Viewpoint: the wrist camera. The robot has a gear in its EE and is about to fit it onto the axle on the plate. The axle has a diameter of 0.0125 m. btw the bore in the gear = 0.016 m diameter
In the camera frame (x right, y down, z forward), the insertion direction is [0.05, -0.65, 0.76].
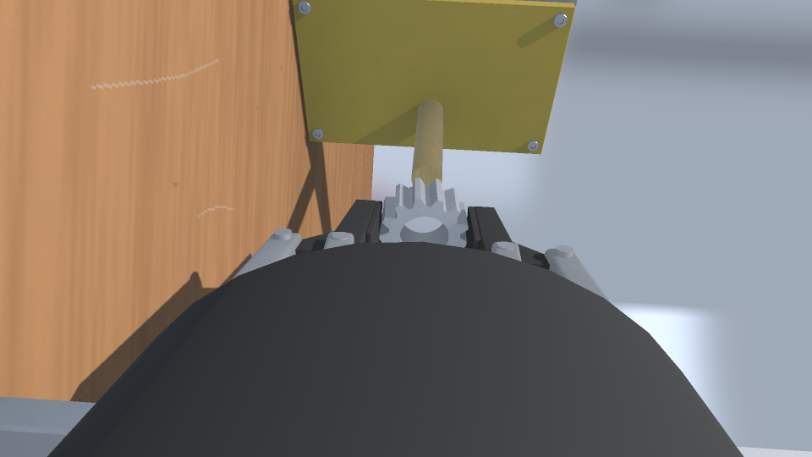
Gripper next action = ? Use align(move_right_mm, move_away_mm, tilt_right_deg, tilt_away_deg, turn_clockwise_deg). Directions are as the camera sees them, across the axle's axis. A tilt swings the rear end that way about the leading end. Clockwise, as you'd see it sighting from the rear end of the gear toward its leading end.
align(0.5, 5.9, -3, 5, 0)
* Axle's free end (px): (426, 179)
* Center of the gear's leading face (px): (423, 214)
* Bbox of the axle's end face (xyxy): [411, 166, 442, 191]
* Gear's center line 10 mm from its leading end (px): (423, 230)
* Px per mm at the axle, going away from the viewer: 2.1
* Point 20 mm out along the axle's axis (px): (424, 209)
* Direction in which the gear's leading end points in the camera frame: [-0.01, -0.58, 0.82]
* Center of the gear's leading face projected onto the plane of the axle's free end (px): (426, 166)
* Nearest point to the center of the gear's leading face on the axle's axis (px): (423, 227)
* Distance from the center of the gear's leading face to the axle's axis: 6 mm
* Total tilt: 6.2°
